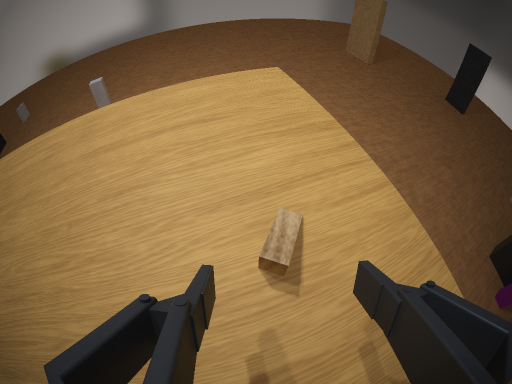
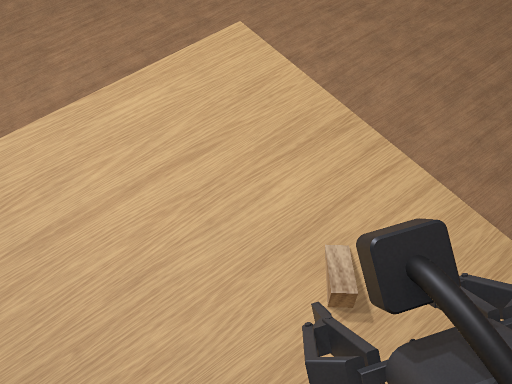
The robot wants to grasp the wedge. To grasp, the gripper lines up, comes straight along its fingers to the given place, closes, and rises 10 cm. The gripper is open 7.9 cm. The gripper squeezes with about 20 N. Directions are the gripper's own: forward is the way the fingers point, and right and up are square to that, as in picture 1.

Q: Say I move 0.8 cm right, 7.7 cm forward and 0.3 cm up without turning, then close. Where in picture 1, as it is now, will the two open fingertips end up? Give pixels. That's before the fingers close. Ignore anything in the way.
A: (237, 232) and (328, 231)

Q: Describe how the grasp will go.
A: It's held firmly, and lifts cleanly.
